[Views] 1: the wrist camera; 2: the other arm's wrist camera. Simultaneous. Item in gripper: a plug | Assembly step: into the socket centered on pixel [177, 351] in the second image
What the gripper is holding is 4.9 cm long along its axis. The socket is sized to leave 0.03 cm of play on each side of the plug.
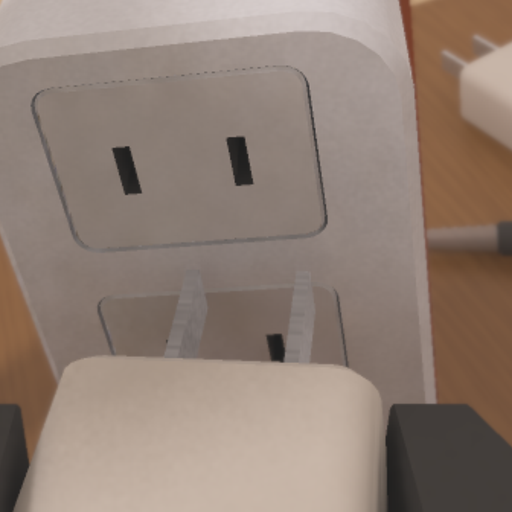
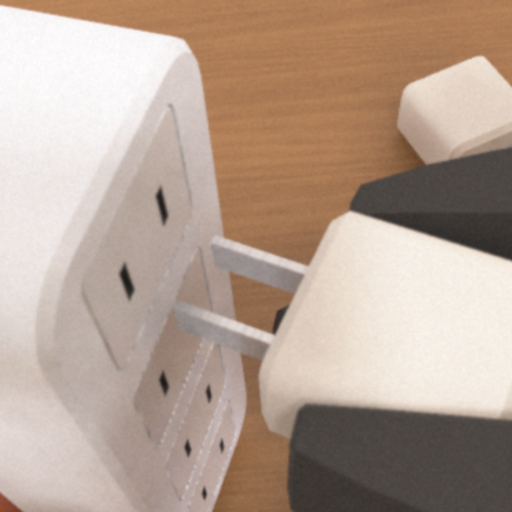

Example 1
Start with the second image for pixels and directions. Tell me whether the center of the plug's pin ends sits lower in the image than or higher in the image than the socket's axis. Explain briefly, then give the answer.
Tip at [195, 281], socket at [177, 351]
Gap along the axis ≈ 3.1 mm
Pushed straight in, it lands at [176, 277]
Its miss has a component of 71.1 px up in the image
Scale that way ≈ 6.17 px/mm
Offset = 71.1 / 6.17 = 11.5 mm
So: higher
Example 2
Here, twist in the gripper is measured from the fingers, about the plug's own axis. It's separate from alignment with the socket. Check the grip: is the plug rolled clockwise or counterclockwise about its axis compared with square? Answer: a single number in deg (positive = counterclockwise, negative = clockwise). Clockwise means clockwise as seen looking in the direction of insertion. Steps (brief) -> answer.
Across its tip, its midline runs from [174, 318] to [214, 246]
Square in the fingers, that would run from [173, 314] to [215, 251]
So it's rolled about 9° counterclockwise
So: 9
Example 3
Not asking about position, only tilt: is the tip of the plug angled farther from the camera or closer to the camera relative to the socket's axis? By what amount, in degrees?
3° farther
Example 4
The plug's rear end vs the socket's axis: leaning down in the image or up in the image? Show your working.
Tip at [195, 281]
30 mm back along its center line: [381, 347]
If it were straight, that would be at [387, 330]
The difference has a component of 18.9 px down in the image
At about 6.92 px/mm, that's 18.9 / 6.92 = 2.7 mm
Its rear end leans asin(2.7 / 30) = 5° that way, so its tip points up in the image
So: down
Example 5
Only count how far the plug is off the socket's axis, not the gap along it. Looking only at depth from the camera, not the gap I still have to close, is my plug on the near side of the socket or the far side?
It's on the near side.
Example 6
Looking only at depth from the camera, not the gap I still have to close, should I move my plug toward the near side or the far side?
Toward the far side.
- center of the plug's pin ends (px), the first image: [251, 287]
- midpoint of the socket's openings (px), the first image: [227, 355]
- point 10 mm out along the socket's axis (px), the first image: [222, 423]
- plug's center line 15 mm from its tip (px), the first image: [231, 397]
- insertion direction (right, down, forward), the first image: [0.08, -0.54, 0.84]
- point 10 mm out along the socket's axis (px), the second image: [233, 366]
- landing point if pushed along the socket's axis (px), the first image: [252, 267]
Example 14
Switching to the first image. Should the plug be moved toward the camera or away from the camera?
away from the camera
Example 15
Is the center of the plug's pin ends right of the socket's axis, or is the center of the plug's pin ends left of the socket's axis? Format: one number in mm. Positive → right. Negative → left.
2.3
